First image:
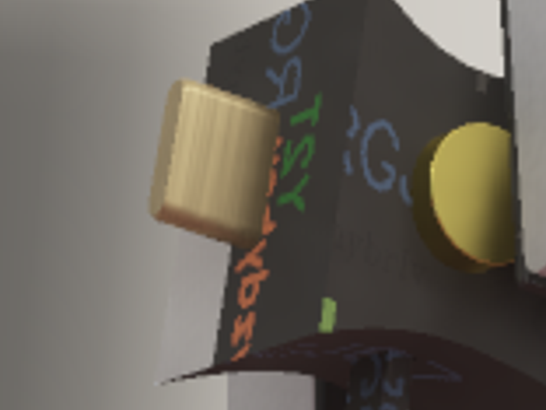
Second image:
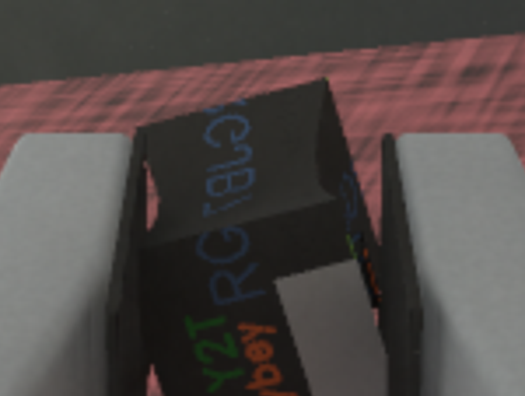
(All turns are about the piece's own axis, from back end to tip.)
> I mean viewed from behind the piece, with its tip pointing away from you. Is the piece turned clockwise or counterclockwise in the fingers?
Counterclockwise
